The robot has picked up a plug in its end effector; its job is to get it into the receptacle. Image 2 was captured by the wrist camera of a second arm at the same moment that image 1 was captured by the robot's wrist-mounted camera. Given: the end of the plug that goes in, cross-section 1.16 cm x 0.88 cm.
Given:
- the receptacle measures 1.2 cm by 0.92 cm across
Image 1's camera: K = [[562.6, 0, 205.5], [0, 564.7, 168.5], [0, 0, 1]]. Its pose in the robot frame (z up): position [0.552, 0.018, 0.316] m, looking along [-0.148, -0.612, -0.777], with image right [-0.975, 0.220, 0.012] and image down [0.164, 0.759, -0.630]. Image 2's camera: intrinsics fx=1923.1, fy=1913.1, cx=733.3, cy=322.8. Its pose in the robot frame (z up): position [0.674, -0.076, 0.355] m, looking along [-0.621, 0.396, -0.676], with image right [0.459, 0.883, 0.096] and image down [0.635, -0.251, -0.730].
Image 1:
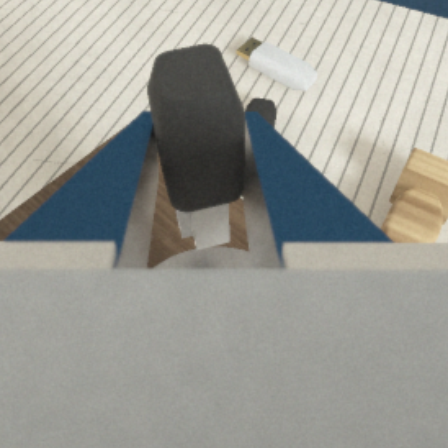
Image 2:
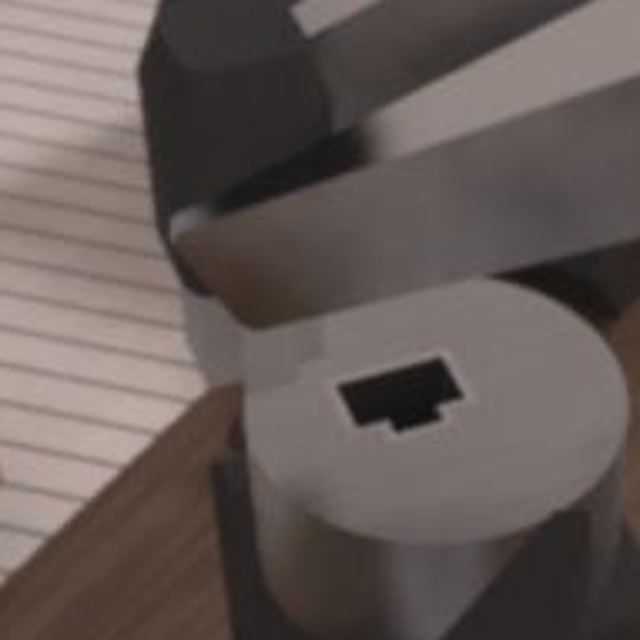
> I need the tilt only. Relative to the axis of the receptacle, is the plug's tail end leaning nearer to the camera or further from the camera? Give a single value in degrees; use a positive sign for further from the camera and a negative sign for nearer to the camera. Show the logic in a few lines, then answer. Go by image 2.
If it were straight, the plug would be seen about 46° from end-on
It's seen about 43° from end-on
Its tail end leans 46 - 43 = 3° nearer to the camera, so its bottom points further from the camera
Answer: -3
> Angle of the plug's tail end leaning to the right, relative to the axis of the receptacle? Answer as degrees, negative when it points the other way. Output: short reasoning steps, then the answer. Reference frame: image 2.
Bottom at (255, 351)
30 mm back along its center line: (237, 118)
If it were straight, that would be at (231, 105)
The difference has a component of 6.2 px to the right
At about 11.83 px/mm, that's 6.2 / 11.83 = 0.5 mm
Its tail end leans asin(0.5 / 30) = 1° that way, so its bottom points to the left
Answer: 1
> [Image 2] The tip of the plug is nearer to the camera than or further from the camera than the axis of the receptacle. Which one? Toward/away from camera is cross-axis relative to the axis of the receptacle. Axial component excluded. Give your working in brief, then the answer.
Image 2: bottom at (255, 351), receptacle at (400, 391)
Image 1: bottom at (206, 222), receptacle at (227, 316)
Let g be the gap along the axis, d the offset away from image 2's camera, and s the offset to the right in image 2
s ≈ -14.1 mm
In image 2 it looks 4.5 mm out along the axis: 0.71 g + 0.71 d + 0.03 s = 4.5
In image 1 it looks -5.9 mm across the axis (right is positive): 1.0 d + 0.05 s = -5.9
Solving: g = 12.1 mm, d = -5.2 mm
Answer: Nearer
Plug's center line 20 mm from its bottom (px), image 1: (200, 159)
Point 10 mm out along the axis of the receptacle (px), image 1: (229, 293)
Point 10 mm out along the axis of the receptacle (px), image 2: (398, 323)
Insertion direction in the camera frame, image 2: [-0.10, 0.73, 0.68]
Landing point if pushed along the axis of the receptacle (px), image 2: (264, 437)
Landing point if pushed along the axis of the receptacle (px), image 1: (205, 253)
